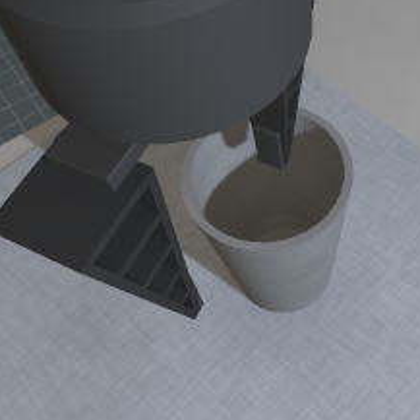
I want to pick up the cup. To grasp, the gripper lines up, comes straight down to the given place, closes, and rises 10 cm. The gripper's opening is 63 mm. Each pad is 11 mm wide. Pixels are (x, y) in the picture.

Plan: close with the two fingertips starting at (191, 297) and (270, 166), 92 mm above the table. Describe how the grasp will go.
It's held firmly, and lifts cleanly.
